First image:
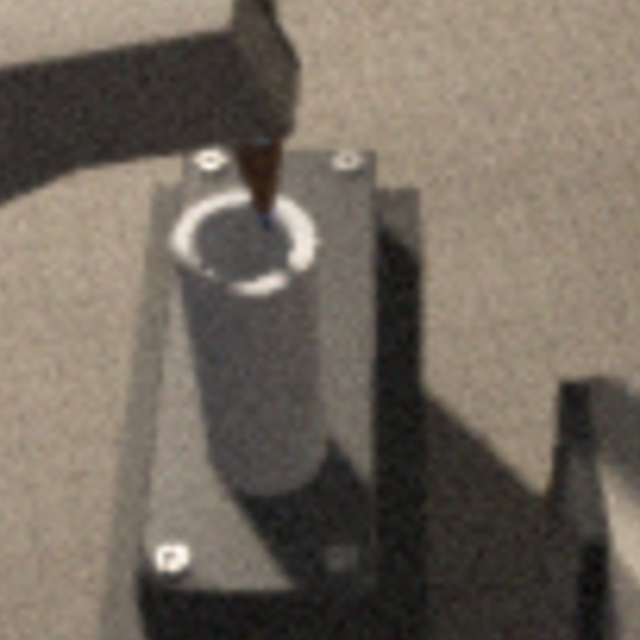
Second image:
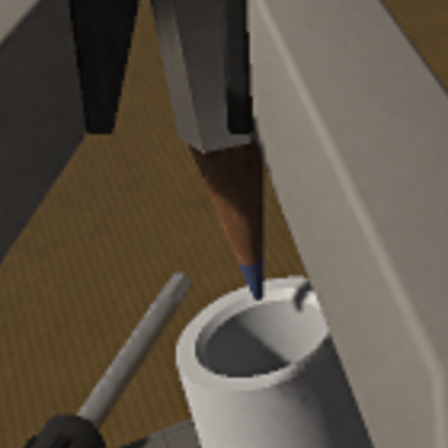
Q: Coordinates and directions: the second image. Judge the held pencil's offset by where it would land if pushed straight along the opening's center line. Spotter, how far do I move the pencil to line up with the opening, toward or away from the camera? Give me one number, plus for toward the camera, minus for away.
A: +3 mm

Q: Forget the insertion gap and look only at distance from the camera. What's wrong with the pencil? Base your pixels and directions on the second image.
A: Too far from the camera.

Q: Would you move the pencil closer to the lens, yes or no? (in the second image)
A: Yes

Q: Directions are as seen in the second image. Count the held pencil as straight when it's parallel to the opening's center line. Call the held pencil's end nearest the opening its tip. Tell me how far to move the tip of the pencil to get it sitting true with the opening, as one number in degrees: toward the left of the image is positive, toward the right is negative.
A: -3°
